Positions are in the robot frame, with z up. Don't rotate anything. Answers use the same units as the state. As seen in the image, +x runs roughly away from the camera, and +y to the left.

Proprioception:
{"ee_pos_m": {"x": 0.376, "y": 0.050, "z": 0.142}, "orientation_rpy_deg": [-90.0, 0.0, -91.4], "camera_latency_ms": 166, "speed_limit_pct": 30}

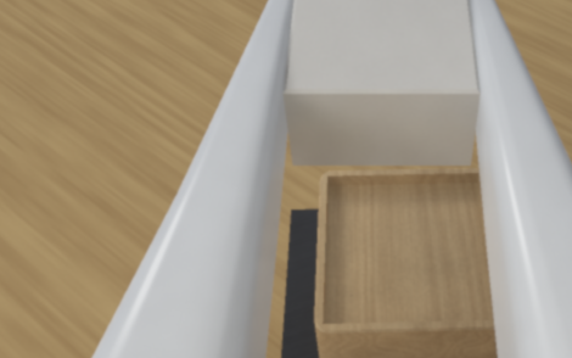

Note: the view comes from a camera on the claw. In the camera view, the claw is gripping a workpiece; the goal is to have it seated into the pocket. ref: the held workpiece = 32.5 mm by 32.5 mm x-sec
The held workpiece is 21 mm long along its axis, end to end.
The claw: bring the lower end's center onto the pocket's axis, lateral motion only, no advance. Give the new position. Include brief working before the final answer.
Now at {"x": 0.376, "y": 0.050, "z": 0.142}
Move by {"x": -0.013, "y": -0.005, "z": 0.000}
x: 0.376 - 0.013 = 0.363
y: 0.050 - 0.005 = 0.045
z: 0.142 + 0.000 = 0.142
Answer: {"x": 0.363, "y": 0.045, "z": 0.142}
